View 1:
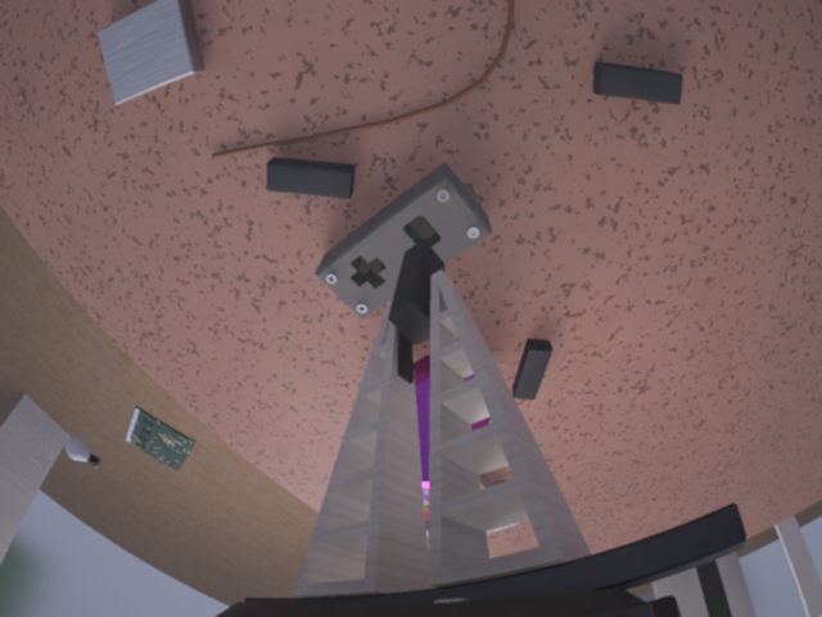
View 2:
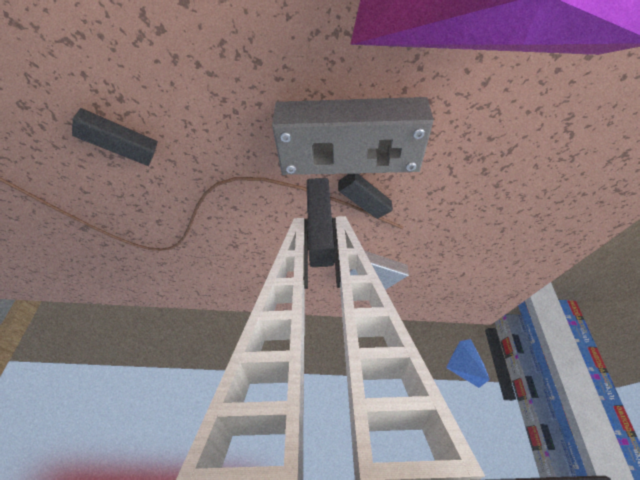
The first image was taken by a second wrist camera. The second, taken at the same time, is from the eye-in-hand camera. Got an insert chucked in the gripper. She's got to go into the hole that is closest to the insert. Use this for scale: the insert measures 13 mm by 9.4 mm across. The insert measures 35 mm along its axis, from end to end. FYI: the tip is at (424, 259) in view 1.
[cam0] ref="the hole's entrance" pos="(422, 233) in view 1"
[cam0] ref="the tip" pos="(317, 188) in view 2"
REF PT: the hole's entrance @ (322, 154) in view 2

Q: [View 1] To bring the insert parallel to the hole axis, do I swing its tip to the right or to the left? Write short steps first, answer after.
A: Tip at (424, 259)
30 mm back along its center line: (415, 313)
If it were straight, that would be at (421, 310)
The difference has a component of 5.8 px to the left
At about 3.53 px/mm, that's 5.8 / 3.53 = 1.6 mm
Its back end leans asin(1.6 / 30) = 3° that way, so its tip points to the right
Answer: left
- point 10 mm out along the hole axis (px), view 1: (421, 244)
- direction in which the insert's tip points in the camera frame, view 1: [0.10, -0.61, 0.79]
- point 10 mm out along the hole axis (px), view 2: (322, 169)
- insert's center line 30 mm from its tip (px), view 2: (321, 246)
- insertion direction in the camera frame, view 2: [0.02, -0.82, 0.57]
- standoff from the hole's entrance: 22.4 mm
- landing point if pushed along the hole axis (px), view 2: (319, 154)
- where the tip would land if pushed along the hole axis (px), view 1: (426, 231)
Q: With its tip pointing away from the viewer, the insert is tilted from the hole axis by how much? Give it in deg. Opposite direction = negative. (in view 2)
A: 0
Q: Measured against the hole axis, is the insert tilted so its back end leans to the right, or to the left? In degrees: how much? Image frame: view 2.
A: right, 4 degrees
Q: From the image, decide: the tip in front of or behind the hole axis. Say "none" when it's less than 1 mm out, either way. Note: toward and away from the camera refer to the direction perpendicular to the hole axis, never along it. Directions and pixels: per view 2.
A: none
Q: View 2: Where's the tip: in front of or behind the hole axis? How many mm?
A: in front, 0.4 mm
